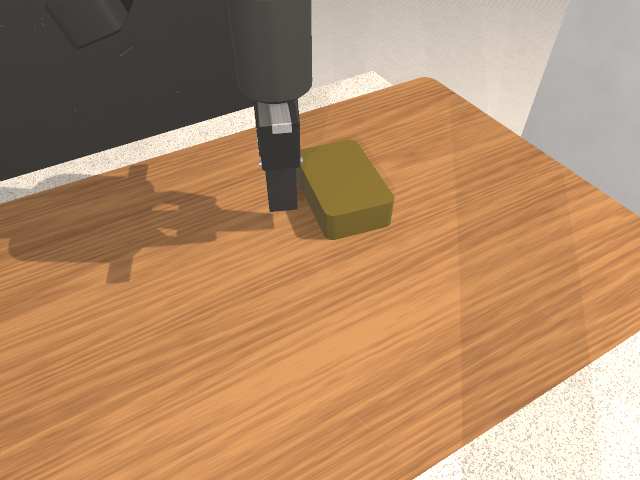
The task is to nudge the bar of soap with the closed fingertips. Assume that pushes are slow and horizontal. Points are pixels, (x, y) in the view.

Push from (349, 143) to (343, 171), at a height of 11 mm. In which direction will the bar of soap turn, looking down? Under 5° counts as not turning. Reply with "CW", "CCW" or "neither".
neither
